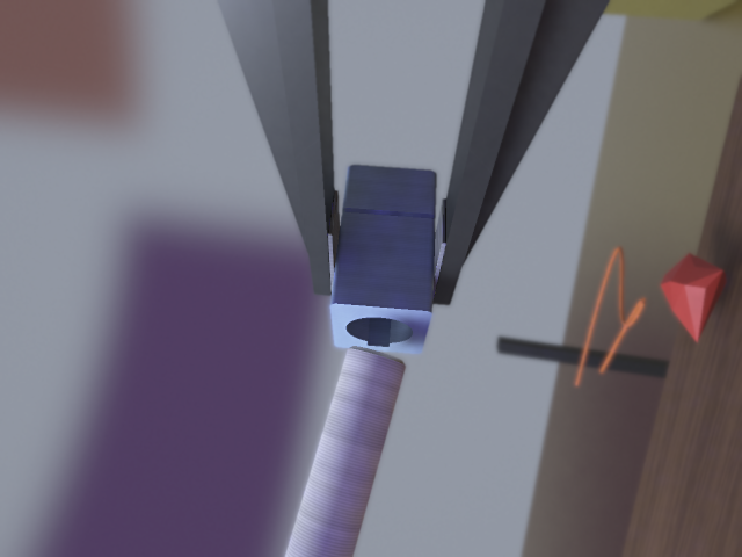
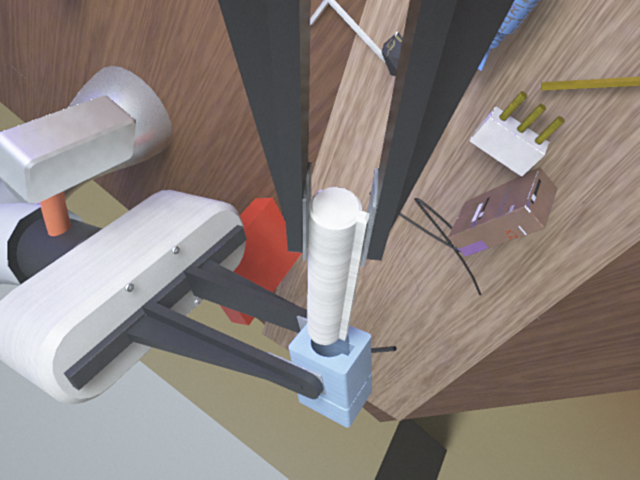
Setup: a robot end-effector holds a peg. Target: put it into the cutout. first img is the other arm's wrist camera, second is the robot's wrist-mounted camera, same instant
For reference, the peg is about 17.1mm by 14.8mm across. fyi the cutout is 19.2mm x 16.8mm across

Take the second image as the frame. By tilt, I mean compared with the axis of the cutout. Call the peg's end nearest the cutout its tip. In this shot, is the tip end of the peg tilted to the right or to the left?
It's tilted to the left.

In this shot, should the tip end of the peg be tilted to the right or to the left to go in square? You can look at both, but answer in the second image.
It should be tilted to the right.

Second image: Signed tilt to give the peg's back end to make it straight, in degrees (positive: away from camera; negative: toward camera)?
+18.3°

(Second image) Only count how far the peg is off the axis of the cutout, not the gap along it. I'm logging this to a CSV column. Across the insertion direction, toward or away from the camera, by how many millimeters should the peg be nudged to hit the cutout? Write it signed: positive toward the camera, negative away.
1.3

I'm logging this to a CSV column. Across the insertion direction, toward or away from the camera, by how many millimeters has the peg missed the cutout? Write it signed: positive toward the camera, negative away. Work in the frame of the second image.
-1.3

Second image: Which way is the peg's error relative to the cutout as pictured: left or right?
Left

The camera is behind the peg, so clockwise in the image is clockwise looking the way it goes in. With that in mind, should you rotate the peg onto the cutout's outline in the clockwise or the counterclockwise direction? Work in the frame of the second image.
Rotate it in the clockwise direction.

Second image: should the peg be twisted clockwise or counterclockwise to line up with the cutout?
clockwise
